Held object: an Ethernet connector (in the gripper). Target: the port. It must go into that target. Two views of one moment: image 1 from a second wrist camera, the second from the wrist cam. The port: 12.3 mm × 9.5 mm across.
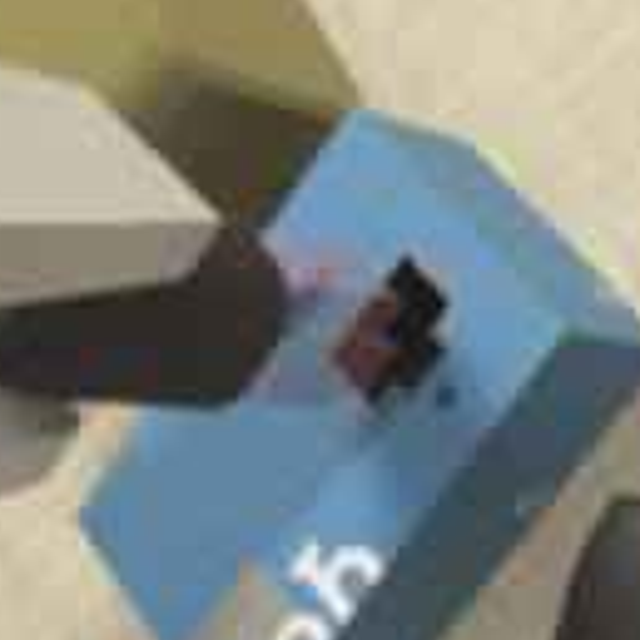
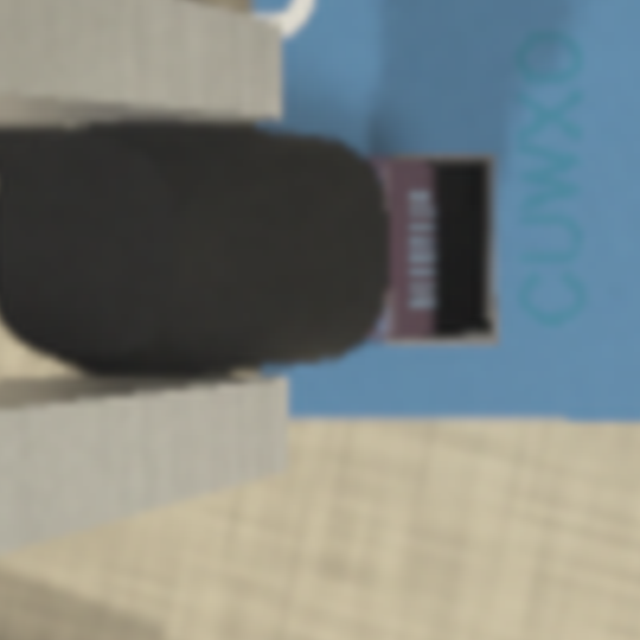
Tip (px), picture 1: (343, 330)
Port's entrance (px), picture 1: (389, 330)
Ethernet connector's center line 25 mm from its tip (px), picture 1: (124, 299)
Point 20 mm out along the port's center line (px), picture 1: (232, 305)
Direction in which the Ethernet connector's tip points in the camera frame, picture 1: [0.59, 0.10, 0.81]
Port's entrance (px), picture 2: (441, 249)
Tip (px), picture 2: (387, 250)
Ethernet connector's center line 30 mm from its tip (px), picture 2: (169, 249)
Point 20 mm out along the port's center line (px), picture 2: (320, 251)
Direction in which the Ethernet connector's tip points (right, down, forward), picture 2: [0.28, -0.01, 0.96]
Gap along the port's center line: 7.2 mm
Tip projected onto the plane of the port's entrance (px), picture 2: (427, 249)
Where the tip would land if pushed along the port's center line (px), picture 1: (396, 338)
